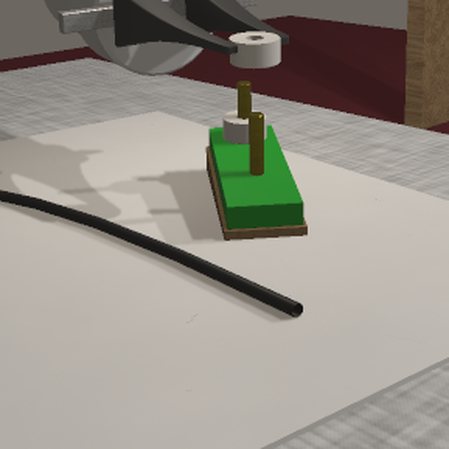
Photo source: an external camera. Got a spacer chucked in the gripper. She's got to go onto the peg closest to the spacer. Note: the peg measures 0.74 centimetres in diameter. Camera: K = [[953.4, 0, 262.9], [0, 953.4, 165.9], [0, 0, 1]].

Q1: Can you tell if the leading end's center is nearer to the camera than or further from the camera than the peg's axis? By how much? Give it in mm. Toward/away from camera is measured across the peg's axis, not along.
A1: Can't tell exactly from this view: probably between 8 mm nearer and 2 mm further. I'd look again from closer, or from another side.
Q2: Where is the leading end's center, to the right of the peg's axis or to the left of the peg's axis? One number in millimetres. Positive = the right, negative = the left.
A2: 0
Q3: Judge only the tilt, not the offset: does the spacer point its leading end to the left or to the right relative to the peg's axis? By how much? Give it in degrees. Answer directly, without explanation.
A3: 0°
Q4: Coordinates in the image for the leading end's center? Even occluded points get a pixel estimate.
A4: (255, 62)
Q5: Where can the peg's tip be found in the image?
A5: (256, 113)
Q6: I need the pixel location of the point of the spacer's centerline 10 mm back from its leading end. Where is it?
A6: (254, 41)
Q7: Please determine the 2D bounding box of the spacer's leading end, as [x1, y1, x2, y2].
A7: [230, 55, 280, 68]
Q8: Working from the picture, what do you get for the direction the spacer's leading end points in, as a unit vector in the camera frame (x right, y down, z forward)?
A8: [0.01, 0.93, 0.37]
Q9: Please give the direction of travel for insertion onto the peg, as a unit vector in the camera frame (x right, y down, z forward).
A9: [0.01, 0.93, 0.37]
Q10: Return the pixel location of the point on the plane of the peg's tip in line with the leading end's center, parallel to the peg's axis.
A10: (255, 113)
